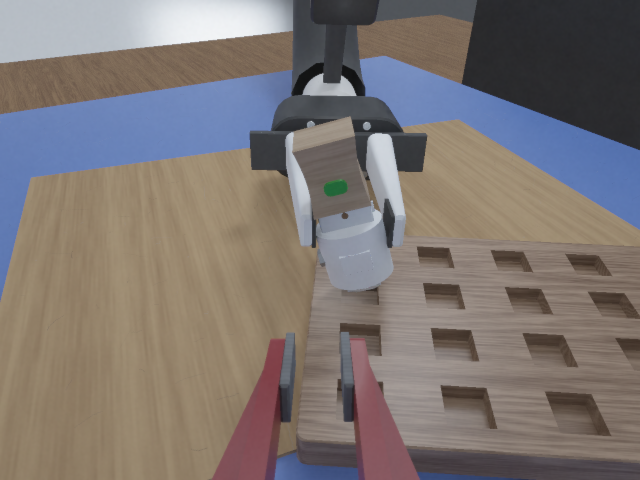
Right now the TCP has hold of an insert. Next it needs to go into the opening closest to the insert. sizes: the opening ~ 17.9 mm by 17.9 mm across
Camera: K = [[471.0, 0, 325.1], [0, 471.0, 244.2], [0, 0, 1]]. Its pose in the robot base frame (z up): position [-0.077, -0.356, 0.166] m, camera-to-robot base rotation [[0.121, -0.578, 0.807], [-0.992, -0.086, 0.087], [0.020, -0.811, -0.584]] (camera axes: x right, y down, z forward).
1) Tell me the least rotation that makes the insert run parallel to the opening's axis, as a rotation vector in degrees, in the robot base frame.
[16, 0, 0]
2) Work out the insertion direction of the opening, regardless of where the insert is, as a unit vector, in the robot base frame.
[0.00, 0.00, -1.00]
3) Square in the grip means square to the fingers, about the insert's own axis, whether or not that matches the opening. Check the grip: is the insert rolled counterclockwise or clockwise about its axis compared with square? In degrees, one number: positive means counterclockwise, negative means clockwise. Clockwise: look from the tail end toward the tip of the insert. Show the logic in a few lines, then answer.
Across its tip, its midline runs from [356, 286] to [373, 282]
Square in the fingers, that would run from [356, 286] to [373, 282]
So it's rolled about 0°
Final answer: 0
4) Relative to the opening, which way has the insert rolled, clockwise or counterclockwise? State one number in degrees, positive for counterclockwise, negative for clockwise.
5
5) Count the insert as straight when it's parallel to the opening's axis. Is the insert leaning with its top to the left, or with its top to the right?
Top to the left
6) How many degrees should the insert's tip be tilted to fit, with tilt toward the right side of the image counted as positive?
-16°
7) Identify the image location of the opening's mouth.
[360, 291]
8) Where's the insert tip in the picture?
[364, 284]
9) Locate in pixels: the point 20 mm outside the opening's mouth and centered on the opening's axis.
[362, 258]
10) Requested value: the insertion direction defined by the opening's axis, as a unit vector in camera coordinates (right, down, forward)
[-0.02, 0.81, 0.58]
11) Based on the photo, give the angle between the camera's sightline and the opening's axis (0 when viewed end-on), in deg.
49
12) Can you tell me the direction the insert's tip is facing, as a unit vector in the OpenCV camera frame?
[0.26, 0.80, 0.54]
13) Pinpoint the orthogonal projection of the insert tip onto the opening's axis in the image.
[360, 284]
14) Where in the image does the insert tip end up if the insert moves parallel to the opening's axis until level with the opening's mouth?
[364, 291]
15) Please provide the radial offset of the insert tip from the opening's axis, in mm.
2.0
